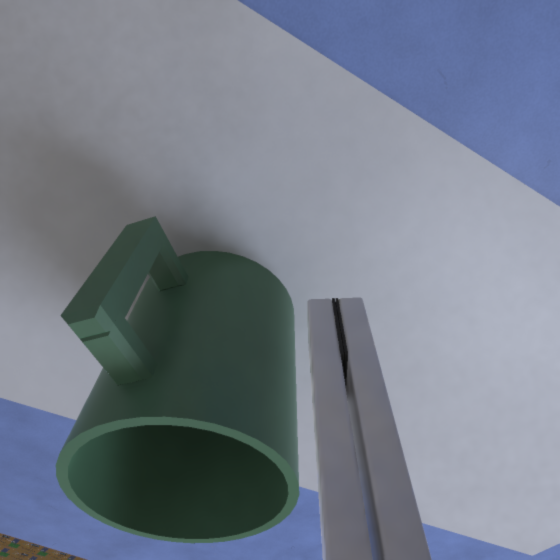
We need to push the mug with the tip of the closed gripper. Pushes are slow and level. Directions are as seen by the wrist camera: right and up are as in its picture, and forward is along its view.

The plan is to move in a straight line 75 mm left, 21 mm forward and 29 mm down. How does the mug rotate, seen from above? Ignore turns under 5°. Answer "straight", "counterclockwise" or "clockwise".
counterclockwise
